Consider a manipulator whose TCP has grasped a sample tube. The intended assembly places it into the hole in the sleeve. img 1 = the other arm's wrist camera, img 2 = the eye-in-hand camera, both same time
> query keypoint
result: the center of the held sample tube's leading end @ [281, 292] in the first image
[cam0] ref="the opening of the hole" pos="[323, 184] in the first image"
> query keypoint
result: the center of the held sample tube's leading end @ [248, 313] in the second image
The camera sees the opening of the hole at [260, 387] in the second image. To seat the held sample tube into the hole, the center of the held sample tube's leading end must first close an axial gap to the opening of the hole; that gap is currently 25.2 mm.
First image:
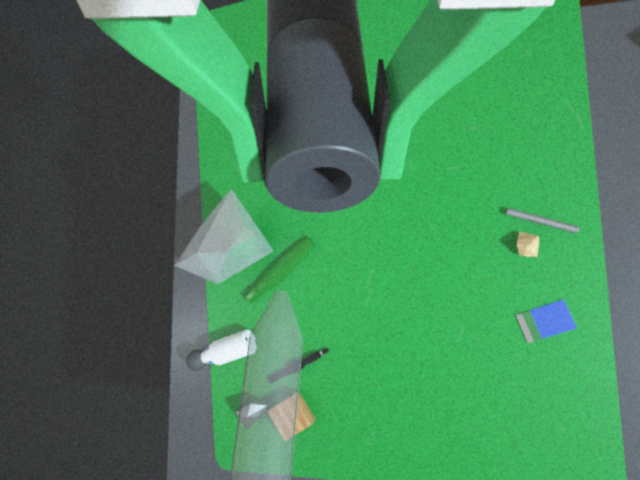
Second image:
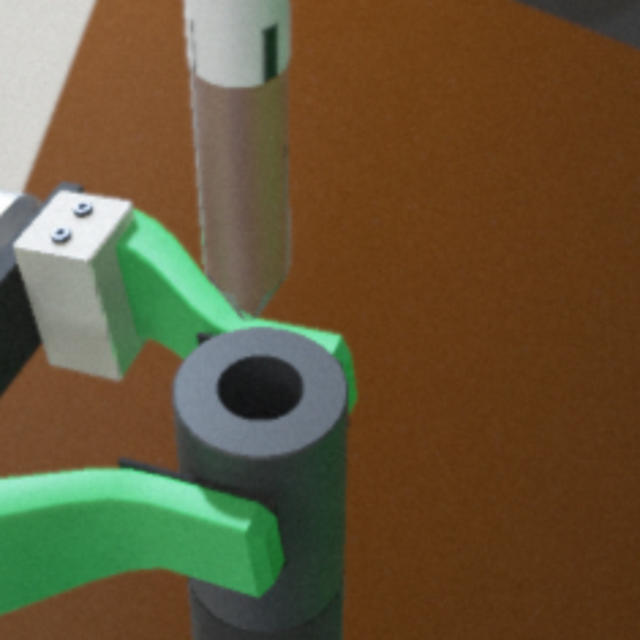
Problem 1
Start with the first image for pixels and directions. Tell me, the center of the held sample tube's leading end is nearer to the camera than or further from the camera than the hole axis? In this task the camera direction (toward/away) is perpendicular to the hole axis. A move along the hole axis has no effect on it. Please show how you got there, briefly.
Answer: The first image: tip at [281, 292], hole at [323, 184]
The second image: tip at [248, 313], hole at [260, 387]
Let g be the gap along the axis, d the offset away from the first image's camera, and s the offset to the right in the first image
s ≈ -10.3 mm
In the first image it looks 22.5 mm out along the axis: 0.82 g + 0.56 d + 0.03 s = 22.5
In the second image it looks -1.3 mm across the axis (right is positive): 0.9 d + 0.44 s = -1.3
Solving: g = 25.4 mm, d = 3.6 mm
So: Further

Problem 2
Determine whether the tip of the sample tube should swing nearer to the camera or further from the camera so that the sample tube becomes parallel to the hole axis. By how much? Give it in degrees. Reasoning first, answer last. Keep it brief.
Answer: If it were straight, the sample tube would be seen about 70° from end-on
It's seen about 74° from end-on
Its back end leans 74 - 70 = 4° further from the camera, so its tip points nearer to the camera
So: Further, 4 degrees

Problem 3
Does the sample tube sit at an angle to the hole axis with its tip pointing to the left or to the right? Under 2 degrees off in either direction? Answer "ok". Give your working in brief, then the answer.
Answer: Tip at [281, 292]
30 mm back along its center line: [264, 446]
If it were straight, that would be at [282, 446]
The difference has a component of 19.5 px to the left
At about 5.41 px/mm, that's 19.5 / 5.41 = 3.6 mm
Its back end leans asin(3.6 / 30) = 7° that way, so its tip points to the right
So: Right
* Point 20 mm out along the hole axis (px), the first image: [328, 261]
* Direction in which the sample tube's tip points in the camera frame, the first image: [0.07, -0.92, 0.40]
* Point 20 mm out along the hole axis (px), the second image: [257, 287]
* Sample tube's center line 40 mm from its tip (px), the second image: [240, 83]
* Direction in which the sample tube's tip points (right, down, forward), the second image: [0.03, 0.78, 0.62]
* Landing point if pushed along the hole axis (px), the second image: [253, 443]
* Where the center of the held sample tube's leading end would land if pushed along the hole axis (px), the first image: [280, 194]

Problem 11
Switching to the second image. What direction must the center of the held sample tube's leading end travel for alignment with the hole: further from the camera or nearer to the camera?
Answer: Further

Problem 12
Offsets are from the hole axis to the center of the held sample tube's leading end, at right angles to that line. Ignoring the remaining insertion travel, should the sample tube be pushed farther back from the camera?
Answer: Yes.
